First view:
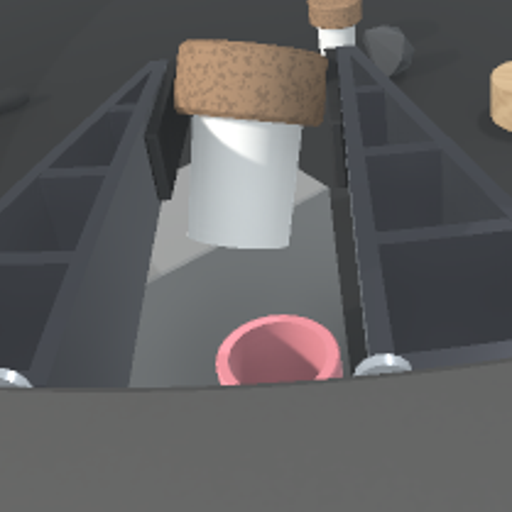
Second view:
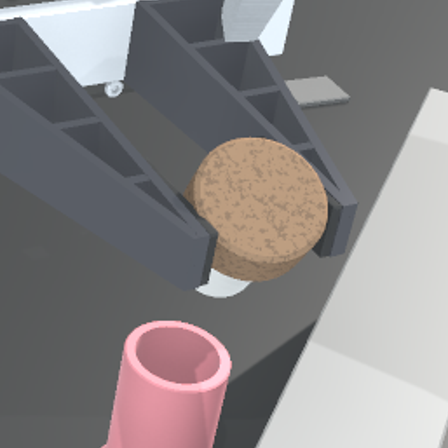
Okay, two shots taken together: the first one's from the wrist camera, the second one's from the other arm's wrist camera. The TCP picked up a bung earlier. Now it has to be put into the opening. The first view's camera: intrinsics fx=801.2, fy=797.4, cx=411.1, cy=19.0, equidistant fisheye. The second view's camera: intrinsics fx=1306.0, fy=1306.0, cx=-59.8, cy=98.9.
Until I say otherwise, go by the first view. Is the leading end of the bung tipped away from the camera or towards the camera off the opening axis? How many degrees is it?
Towards, 29°
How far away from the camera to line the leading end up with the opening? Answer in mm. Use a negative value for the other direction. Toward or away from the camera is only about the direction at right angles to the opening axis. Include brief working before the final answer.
The first view: leading end at (238, 239), opening at (277, 355)
The second view: leading end at (215, 258), opening at (177, 354)
Let g be the gap along the axis, d the offset away from the first view's camera, and s the offset to the right in the first view
s ≈ -3.0 mm
In the first view it looks 22.1 mm out along the axis: 0.69 g + 0.72 d + 0.01 s = 22.1
In the second view it looks 22.8 mm out along the axis: 0.77 g - 0.43 d - 0.48 s = 22.8
Solving: g = 29.3 mm, d = 2.7 mm
So: -2.7
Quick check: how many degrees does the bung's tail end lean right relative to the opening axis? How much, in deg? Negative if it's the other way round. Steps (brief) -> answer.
Leading end at (238, 239)
30 mm back along its center line: (251, 77)
If it were straight, that would be at (212, 96)
The difference has a component of 42.9 px right
At about 5.76 px/mm, that's 42.9 / 5.76 = 7.4 mm
Its tail end leans asin(7.4 / 30) = 14° that way, so its leading end points left
So: 14
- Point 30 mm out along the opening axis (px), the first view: (255, 242)
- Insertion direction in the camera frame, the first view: [0.03, 0.92, 0.39]
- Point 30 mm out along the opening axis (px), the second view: (198, 253)
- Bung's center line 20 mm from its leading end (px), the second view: (240, 224)
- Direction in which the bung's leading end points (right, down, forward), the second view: [-0.09, 0.46, 0.88]
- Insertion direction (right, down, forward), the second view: [-0.06, 0.86, 0.51]
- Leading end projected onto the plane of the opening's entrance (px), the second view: (194, 356)
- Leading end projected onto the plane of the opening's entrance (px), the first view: (261, 350)
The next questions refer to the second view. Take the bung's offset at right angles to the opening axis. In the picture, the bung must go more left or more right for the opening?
More left
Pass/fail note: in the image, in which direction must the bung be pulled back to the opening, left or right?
Left
